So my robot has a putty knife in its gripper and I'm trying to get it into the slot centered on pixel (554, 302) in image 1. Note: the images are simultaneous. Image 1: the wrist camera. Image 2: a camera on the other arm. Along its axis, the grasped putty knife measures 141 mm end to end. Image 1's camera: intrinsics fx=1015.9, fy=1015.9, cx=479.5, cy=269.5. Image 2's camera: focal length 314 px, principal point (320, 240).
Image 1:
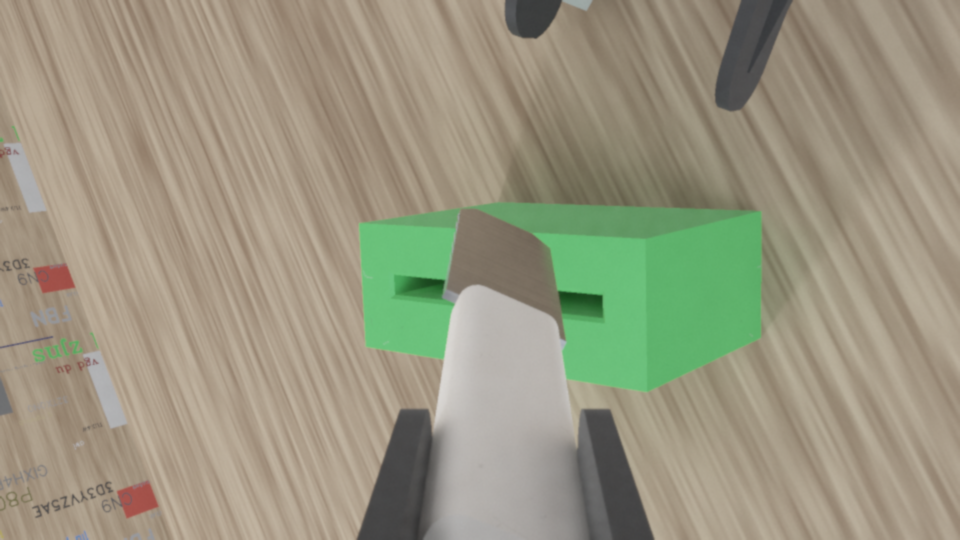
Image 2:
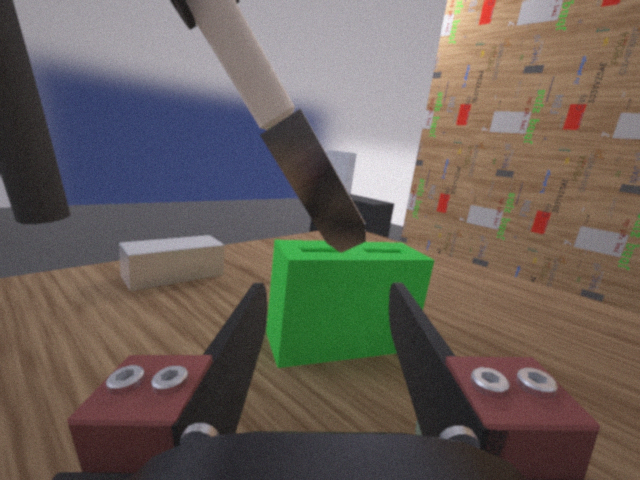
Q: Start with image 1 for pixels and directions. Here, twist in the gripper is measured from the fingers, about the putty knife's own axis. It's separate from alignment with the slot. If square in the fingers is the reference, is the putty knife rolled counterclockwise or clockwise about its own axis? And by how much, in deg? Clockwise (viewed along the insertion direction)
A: clockwise, 25°
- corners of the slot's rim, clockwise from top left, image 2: (300, 248), (343, 248), (347, 251), (303, 251)

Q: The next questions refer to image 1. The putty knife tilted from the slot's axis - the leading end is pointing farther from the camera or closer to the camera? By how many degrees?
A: farther, 35°

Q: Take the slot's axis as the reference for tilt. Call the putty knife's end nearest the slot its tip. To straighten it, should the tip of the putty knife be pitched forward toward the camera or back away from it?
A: The tip should be pitched forward toward the camera.
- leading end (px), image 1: (504, 222)
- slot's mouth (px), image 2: (324, 250)
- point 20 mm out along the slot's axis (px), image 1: (500, 318)
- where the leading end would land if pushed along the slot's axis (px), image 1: (525, 219)

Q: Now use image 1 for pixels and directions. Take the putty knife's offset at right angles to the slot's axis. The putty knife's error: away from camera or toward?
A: Away from the camera.

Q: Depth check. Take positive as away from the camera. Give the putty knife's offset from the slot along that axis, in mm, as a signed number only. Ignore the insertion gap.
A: +2.6
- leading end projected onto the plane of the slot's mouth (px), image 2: (351, 262)

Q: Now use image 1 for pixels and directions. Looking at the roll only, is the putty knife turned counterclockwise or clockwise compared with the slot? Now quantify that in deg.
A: clockwise, 29°

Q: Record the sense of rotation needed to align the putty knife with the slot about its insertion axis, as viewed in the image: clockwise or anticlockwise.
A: anticlockwise
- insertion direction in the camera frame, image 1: [0.62, -0.14, 0.77]
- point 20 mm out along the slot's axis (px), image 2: (329, 213)

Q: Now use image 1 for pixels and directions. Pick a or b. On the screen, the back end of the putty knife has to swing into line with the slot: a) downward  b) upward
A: b

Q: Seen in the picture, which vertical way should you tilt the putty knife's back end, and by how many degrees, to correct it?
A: Up, 16°
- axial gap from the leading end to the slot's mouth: 7.9 mm
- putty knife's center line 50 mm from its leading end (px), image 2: (300, 156)
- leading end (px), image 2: (353, 247)
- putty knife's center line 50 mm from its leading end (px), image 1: (504, 289)
